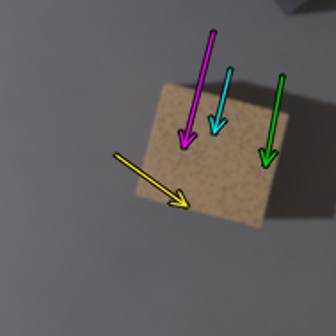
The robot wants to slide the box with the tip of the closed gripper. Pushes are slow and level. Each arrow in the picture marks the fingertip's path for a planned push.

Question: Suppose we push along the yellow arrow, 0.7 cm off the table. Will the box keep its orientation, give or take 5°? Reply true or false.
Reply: false
